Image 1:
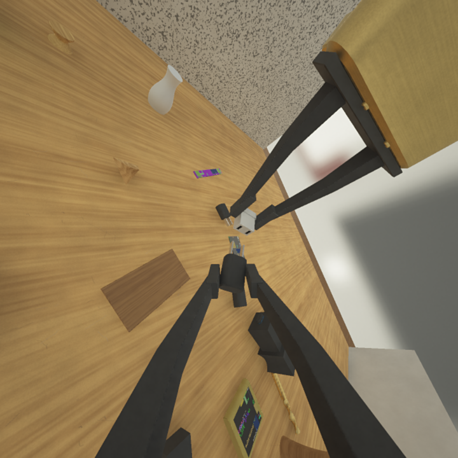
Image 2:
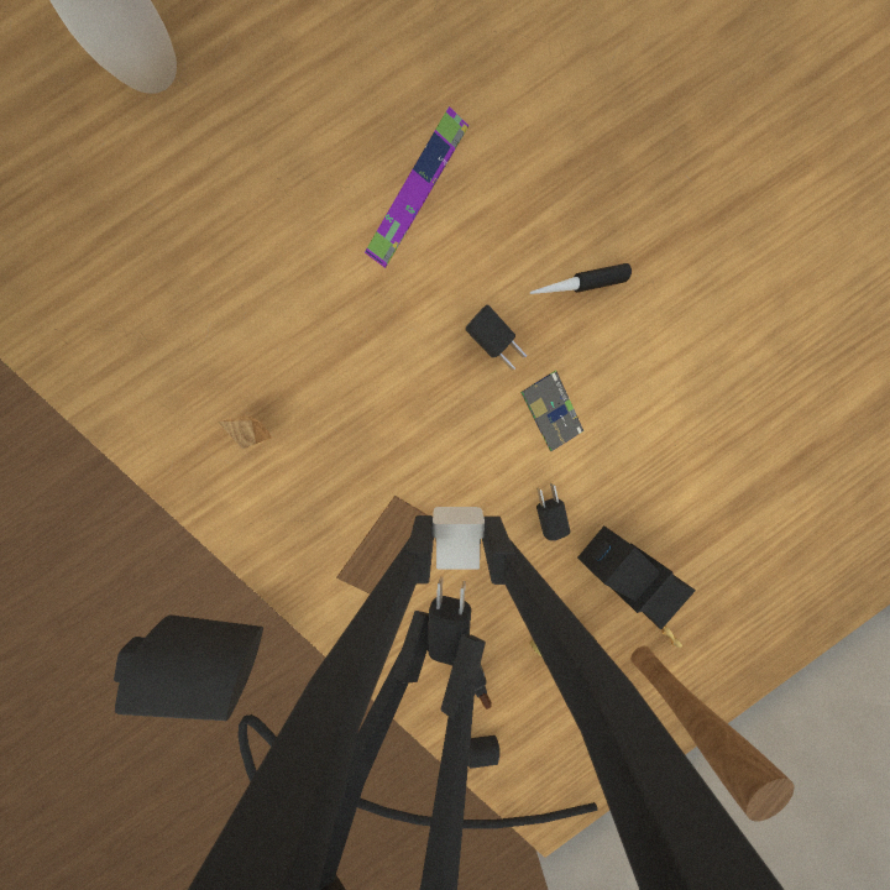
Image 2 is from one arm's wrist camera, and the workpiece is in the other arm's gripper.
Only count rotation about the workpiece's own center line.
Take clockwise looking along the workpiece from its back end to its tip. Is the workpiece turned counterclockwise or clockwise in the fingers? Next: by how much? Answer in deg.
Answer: clockwise, 23°
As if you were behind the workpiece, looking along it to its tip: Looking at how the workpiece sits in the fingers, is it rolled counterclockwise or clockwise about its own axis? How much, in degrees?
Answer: clockwise, 23°
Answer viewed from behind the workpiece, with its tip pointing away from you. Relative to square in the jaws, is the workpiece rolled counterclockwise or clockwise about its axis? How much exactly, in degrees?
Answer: clockwise, 23°
